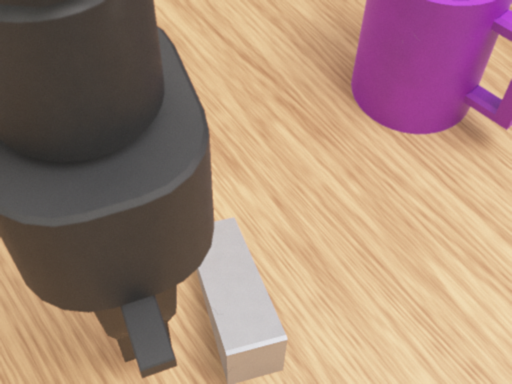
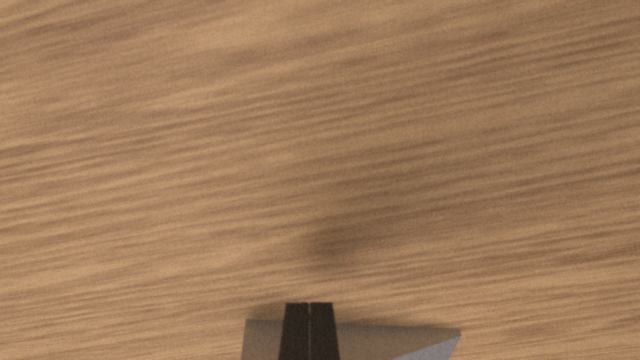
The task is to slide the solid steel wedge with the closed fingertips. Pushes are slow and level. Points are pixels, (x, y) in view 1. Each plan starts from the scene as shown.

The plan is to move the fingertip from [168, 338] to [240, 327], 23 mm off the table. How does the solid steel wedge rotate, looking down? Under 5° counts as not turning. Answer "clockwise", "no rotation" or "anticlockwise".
anticlockwise

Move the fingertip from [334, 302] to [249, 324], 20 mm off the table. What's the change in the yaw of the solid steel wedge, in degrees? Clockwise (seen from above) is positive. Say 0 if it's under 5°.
24

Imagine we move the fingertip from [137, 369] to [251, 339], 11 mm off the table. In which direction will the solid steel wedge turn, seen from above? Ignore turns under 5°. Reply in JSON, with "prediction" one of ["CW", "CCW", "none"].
{"prediction": "CCW"}

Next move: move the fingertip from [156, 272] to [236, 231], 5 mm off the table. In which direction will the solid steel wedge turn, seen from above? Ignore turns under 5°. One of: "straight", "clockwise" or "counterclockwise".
clockwise

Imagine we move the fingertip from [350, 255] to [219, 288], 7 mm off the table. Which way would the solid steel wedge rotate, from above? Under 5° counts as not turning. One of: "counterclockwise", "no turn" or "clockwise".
counterclockwise

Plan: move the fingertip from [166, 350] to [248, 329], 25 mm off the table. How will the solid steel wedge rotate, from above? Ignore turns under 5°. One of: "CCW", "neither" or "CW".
CCW
